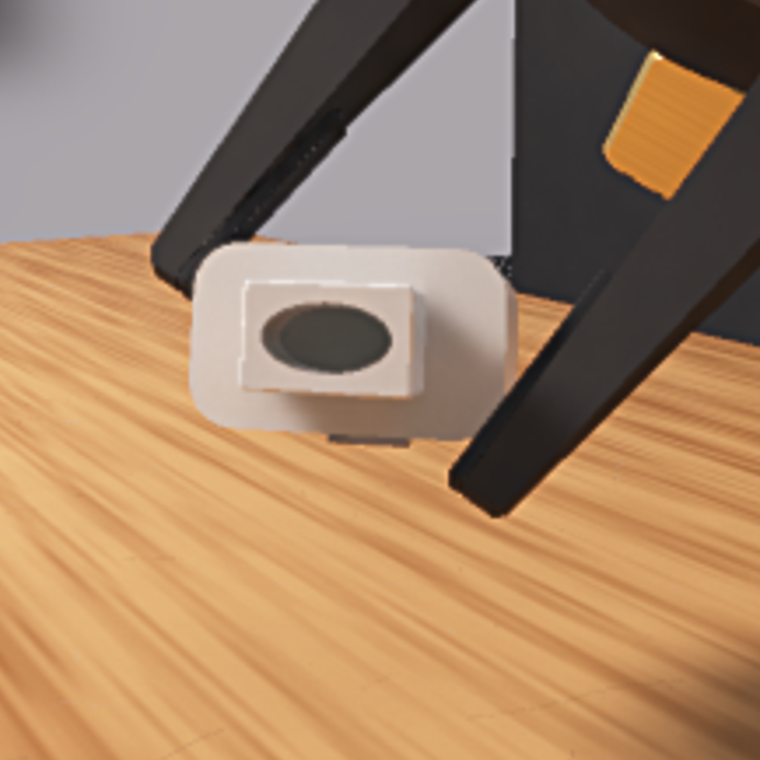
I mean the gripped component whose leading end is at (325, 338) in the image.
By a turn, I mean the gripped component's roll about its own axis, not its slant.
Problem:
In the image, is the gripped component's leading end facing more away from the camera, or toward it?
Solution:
toward

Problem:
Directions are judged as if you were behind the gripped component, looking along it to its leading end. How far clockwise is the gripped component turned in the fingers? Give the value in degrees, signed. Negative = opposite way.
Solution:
31

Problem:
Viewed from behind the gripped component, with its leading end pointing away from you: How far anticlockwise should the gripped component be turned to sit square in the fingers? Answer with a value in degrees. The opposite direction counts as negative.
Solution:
31

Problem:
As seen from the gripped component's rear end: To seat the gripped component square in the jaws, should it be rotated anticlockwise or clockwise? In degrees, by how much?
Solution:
31 deg anticlockwise
